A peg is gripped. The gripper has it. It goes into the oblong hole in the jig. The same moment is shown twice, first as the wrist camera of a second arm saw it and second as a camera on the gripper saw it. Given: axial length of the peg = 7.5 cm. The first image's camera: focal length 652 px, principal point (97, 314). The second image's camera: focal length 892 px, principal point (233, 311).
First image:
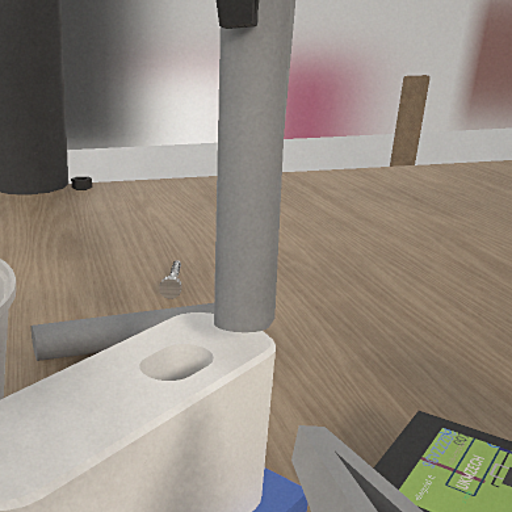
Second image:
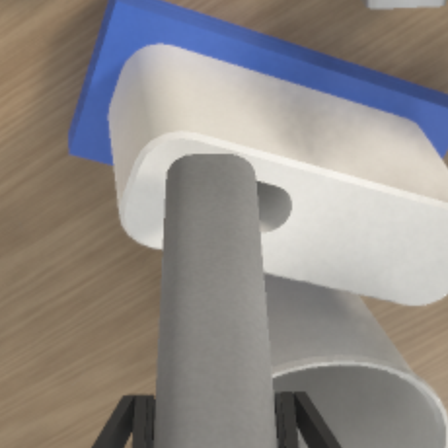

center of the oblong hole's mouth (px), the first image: (176, 361)
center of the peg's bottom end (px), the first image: (244, 320)
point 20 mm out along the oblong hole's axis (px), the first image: (179, 265)
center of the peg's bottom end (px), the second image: (211, 179)
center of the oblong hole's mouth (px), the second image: (251, 205)
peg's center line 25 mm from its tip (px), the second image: (212, 271)
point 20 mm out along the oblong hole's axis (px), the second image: (271, 267)
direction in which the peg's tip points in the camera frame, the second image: [-0.03, -0.68, 0.73]
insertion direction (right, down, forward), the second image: [-0.16, -0.63, 0.76]
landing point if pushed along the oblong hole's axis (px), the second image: (205, 159)
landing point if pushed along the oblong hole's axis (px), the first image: (242, 351)
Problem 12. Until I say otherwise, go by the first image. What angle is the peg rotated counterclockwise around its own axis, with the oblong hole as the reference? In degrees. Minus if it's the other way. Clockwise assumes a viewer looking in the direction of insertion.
21.7
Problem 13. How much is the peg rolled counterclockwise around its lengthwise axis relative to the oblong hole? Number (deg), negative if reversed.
21.7
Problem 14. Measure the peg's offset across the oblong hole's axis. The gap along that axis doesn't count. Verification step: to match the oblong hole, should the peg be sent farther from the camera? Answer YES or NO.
NO
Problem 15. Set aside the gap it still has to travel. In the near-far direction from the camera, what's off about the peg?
It's too far from the camera.
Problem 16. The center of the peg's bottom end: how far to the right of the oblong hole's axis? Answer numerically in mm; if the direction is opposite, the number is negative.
12.7
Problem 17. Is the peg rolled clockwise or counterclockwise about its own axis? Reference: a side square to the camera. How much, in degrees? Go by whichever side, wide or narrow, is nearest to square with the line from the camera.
12.2° clockwise
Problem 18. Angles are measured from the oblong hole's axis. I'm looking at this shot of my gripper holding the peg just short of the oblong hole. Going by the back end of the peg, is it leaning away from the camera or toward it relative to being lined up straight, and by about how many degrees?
Away from the camera, 8.2°
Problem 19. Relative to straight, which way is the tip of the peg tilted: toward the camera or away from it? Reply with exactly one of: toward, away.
toward
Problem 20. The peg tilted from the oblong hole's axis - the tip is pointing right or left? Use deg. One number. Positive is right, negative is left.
1.4
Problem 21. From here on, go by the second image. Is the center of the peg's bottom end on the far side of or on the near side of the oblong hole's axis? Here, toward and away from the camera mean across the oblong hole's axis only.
near side
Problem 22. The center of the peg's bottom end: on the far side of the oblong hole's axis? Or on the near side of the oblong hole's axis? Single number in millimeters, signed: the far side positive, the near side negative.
-12.7
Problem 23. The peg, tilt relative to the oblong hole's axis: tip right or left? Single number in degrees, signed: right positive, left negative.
8.2
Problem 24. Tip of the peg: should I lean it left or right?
Left.
